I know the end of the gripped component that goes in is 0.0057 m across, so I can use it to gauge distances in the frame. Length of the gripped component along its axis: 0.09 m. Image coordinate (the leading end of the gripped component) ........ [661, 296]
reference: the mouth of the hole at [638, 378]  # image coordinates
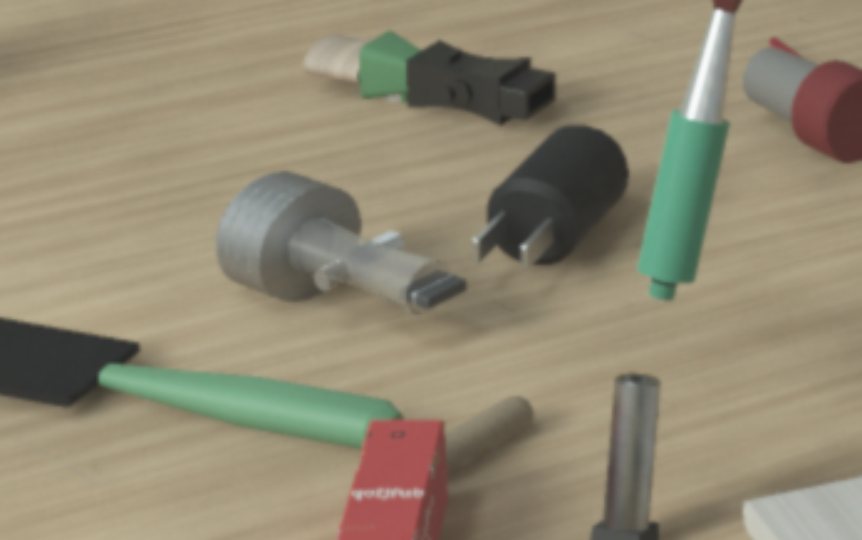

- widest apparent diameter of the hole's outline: 30 px
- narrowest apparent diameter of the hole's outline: 7 px
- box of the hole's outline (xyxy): [623, 374, 653, 382]
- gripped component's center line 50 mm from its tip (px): [712, 67]
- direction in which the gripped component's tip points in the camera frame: [-0.23, 0.96, 0.14]
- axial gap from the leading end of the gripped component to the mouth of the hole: 18.5 mm
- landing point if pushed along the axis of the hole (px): [653, 382]
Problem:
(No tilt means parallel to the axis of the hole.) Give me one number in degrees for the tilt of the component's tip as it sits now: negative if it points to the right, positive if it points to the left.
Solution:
+7°
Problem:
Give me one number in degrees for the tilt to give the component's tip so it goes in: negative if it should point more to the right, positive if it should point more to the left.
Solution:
-7°
